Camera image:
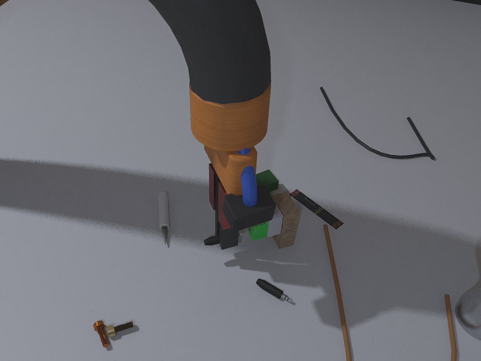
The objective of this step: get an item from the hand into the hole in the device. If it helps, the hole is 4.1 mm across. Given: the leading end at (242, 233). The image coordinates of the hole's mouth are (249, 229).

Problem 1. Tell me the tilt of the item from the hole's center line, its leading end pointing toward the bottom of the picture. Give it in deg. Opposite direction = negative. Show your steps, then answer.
Leading end at (242, 233)
30 mm back along its center line: (218, 239)
If it were straight, that would be at (218, 240)
The difference has a component of 0.9 px toward the top of the picture
At about 0.87 px/mm, that's 0.9 / 0.87 = 1.0 mm
Its back end leans asin(1.0 / 30) = 2° that way, so its leading end points toward the bottom of the picture
=> 2

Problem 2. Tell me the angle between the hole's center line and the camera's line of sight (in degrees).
74°

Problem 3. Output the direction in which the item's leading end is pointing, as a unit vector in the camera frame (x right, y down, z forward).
[0.95, -0.20, 0.26]

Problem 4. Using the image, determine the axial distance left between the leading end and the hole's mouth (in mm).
9.1 mm

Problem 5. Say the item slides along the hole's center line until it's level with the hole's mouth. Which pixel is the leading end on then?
(249, 231)

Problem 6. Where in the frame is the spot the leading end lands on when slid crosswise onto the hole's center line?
(242, 231)
